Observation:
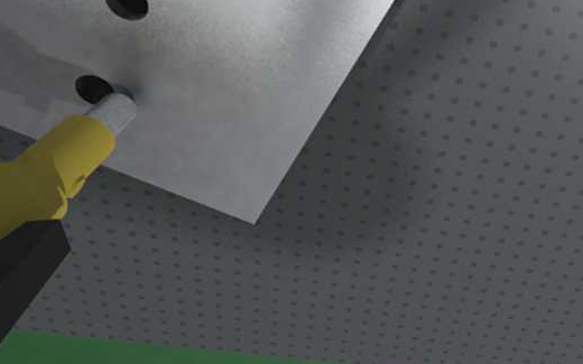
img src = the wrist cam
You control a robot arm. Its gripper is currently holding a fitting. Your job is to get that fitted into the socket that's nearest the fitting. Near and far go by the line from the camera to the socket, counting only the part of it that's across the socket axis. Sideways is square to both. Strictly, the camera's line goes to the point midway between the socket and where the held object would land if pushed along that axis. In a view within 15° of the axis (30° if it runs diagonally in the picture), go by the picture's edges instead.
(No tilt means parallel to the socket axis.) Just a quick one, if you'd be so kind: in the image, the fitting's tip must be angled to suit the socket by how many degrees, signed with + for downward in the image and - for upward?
-2.2°
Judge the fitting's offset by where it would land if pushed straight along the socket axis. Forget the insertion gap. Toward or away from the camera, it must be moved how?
Away from the camera
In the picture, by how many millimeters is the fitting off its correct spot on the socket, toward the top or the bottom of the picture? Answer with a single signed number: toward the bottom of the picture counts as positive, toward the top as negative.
+8.1 mm
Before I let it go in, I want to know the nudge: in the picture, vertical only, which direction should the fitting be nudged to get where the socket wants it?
Up
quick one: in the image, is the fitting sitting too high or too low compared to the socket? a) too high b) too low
b
